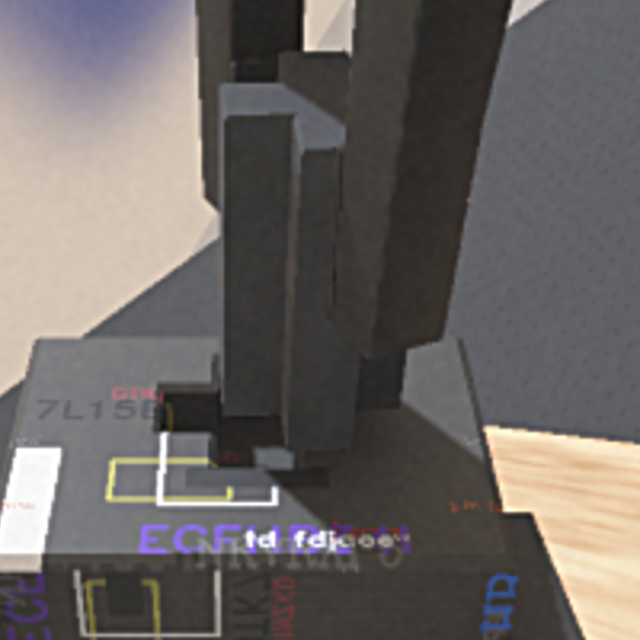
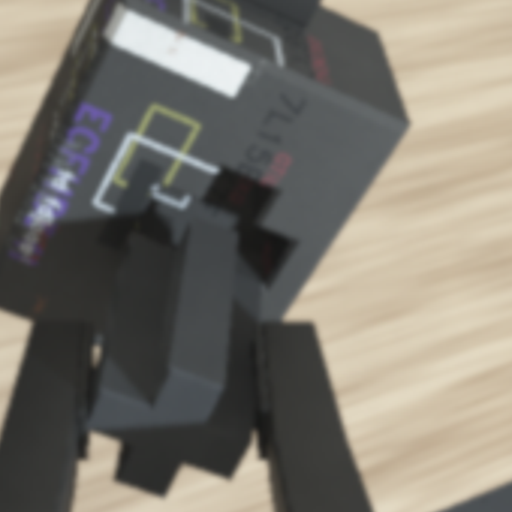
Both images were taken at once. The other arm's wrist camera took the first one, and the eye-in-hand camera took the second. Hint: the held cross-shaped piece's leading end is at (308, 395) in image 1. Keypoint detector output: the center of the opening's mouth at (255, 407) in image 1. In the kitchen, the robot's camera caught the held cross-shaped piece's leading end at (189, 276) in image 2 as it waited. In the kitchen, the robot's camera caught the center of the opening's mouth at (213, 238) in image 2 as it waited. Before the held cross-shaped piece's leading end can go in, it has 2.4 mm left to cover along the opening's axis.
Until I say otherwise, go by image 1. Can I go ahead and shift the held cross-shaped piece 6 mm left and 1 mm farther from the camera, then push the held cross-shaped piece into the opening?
Not yet. Tilt the held cross-shaped piece's rear end 6° farther from the camera, pivoting on its tip. Twist it 5° clockwise, as seen from its rear end. Then make that move, and guide it straight in.

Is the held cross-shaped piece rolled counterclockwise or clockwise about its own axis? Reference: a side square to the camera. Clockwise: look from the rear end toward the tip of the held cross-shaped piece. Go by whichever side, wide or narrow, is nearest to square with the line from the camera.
Counterclockwise

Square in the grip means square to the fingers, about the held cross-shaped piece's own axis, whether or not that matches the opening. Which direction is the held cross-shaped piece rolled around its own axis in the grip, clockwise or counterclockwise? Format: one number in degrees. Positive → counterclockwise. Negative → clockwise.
-21

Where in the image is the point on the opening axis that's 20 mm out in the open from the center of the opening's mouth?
(255, 261)

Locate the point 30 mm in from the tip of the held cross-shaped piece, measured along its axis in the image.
(321, 175)

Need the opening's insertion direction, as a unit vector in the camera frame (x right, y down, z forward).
[0.00, 0.78, 0.62]

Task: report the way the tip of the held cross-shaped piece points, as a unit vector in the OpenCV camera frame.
[-0.02, 0.72, 0.70]

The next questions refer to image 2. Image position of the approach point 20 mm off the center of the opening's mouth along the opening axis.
(218, 315)

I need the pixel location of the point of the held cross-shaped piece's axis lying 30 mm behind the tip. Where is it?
(172, 395)

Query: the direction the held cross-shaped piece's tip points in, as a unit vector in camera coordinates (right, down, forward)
[0.09, -0.55, 0.83]

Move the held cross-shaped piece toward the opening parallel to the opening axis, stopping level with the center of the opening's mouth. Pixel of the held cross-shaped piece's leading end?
(189, 267)

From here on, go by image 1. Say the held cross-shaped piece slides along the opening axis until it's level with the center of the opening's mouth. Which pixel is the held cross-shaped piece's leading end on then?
(307, 411)
